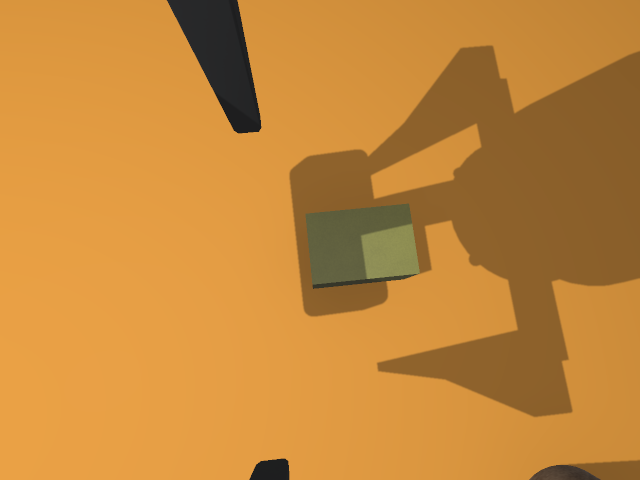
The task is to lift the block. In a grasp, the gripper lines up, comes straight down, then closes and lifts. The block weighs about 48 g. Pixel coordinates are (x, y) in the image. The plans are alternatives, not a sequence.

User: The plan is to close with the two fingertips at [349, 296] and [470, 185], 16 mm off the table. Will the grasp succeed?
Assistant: No

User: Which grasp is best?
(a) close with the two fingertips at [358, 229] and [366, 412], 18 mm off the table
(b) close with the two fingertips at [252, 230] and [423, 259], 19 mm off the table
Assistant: (b)

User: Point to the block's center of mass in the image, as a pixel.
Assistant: [358, 248]
